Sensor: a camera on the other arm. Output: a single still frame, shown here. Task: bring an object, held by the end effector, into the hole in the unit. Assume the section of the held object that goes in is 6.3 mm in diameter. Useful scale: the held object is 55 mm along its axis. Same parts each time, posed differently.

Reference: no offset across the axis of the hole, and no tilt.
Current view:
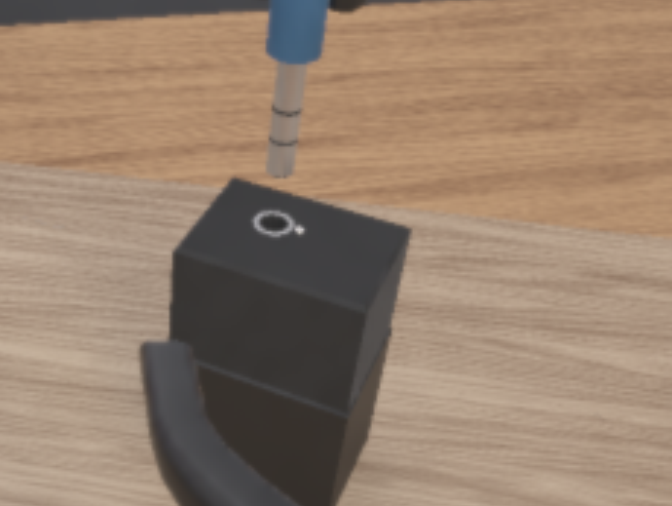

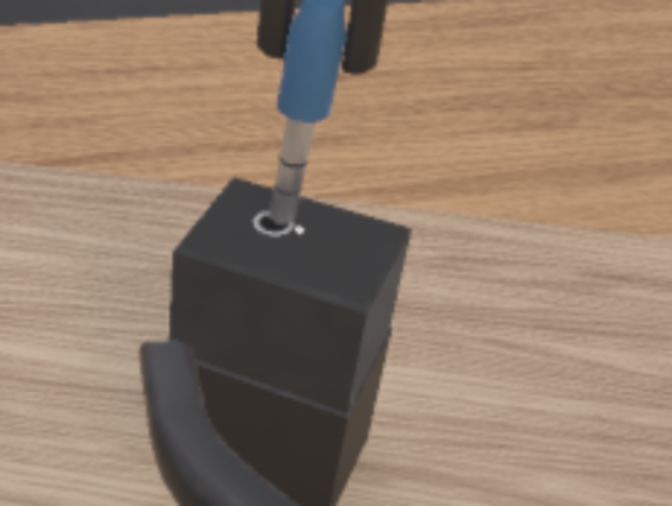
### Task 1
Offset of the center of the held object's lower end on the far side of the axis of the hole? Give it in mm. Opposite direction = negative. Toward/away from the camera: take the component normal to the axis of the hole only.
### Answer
1.7
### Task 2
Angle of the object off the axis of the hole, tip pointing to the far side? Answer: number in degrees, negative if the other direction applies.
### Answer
1.0
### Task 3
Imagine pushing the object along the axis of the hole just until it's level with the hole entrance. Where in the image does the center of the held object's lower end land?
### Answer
(281, 219)

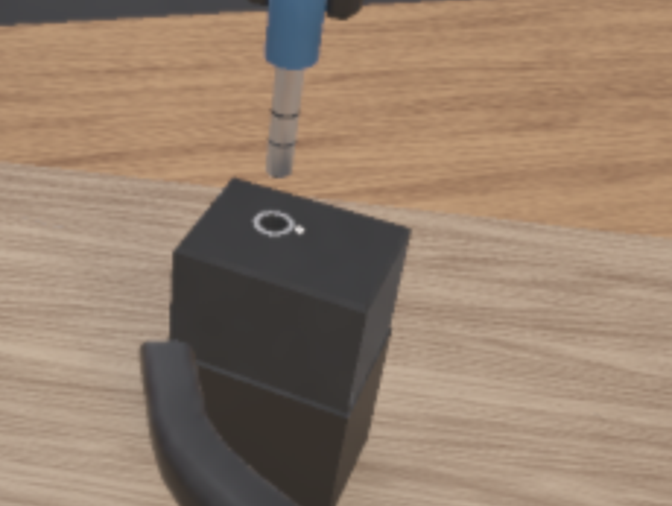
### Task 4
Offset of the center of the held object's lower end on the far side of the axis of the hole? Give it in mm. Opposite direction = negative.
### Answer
6.1
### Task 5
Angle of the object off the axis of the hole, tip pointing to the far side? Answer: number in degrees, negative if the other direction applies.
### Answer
1.2
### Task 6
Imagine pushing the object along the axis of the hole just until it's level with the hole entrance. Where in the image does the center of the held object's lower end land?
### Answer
(274, 208)

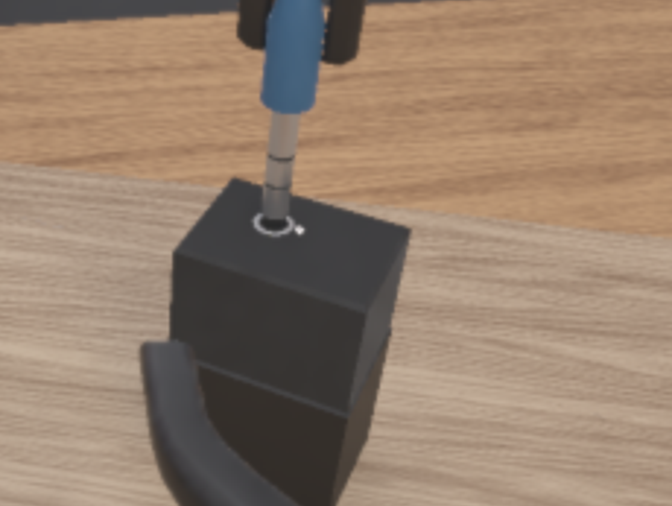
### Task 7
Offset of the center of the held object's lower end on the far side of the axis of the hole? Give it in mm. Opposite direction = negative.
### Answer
-0.3
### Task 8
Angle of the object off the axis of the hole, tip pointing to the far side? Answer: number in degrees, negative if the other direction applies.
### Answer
0.0
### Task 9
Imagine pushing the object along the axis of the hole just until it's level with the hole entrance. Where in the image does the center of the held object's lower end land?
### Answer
(273, 223)

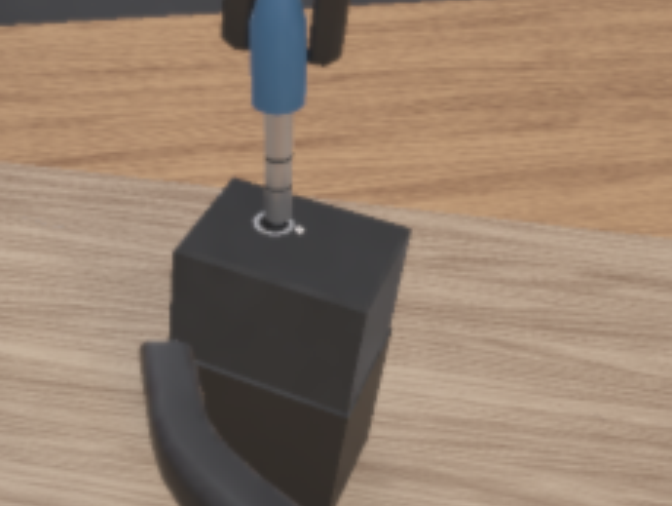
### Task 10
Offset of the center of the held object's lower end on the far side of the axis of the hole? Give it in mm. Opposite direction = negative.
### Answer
-0.7
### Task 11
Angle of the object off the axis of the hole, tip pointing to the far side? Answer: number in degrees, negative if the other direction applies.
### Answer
-1.0
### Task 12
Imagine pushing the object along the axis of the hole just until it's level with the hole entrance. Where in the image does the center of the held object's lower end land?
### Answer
(277, 225)
